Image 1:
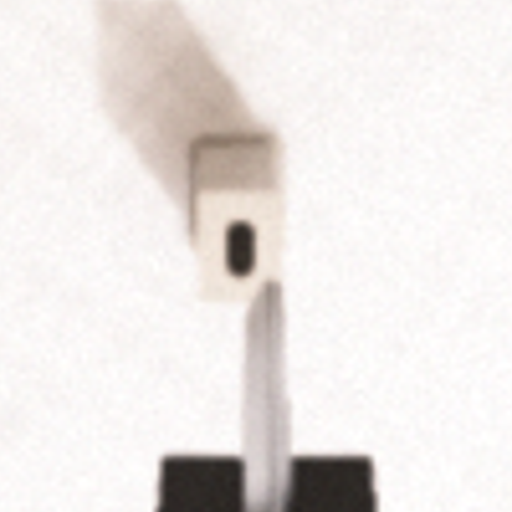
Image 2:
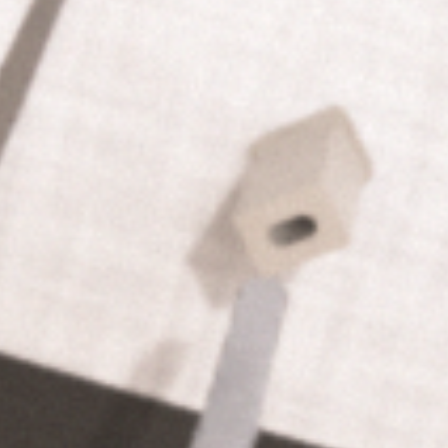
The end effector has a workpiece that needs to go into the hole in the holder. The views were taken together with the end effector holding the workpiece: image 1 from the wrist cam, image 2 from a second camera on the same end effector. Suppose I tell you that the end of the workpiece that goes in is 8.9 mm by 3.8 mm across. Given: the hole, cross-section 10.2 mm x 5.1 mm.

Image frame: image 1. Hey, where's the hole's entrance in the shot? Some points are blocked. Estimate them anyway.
(240, 249)
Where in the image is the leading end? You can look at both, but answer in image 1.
(263, 298)
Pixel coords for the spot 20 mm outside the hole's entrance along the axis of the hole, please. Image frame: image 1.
(242, 282)
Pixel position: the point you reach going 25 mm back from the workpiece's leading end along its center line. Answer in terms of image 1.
(264, 350)
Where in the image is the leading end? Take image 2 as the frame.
(266, 284)
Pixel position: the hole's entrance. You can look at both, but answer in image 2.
(292, 231)
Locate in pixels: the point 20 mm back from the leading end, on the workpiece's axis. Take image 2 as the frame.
(251, 340)
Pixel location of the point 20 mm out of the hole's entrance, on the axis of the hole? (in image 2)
(280, 276)
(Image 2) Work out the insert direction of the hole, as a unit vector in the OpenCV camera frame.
[0.18, -0.37, 0.91]
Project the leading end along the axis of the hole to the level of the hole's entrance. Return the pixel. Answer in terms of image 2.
(285, 217)
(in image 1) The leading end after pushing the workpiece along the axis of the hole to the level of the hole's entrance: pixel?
(259, 249)
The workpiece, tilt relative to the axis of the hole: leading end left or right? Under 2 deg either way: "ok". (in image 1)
ok
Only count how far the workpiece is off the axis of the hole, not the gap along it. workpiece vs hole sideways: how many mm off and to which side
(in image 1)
3.1 mm, right
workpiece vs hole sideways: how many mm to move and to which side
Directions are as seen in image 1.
3.1 mm, left
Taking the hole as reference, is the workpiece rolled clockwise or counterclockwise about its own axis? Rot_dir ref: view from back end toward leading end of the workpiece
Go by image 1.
clockwise
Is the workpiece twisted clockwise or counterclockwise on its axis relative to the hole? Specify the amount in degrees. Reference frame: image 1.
27 deg clockwise
